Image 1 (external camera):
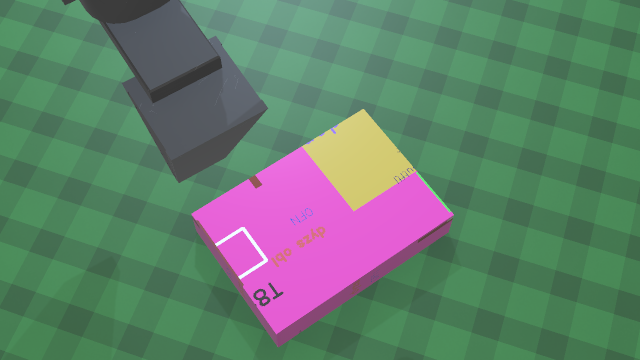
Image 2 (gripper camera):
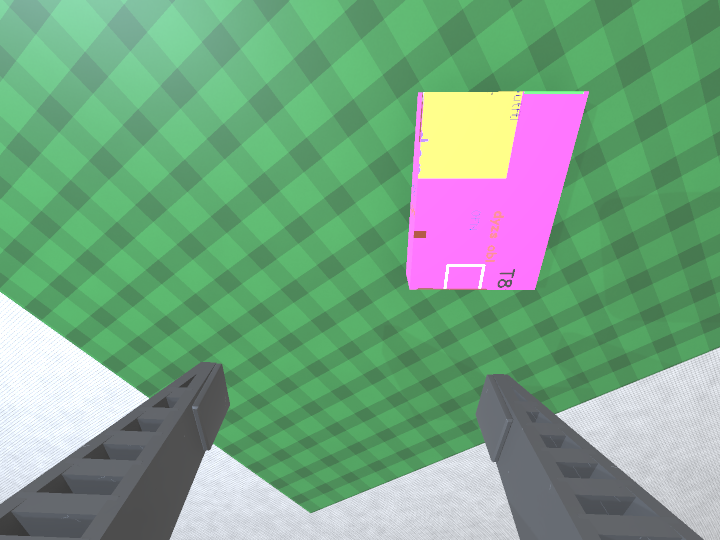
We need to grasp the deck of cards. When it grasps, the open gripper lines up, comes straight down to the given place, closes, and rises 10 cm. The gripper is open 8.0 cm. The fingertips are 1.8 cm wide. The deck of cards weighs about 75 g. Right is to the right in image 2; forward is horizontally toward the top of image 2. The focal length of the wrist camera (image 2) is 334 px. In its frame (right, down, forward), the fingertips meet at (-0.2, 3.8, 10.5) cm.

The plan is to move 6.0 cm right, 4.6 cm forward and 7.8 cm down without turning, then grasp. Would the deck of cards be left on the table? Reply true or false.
false

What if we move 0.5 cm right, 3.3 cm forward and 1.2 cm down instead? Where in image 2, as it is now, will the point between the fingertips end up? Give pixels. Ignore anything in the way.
(370, 277)

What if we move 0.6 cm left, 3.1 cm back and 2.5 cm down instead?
(342, 395)
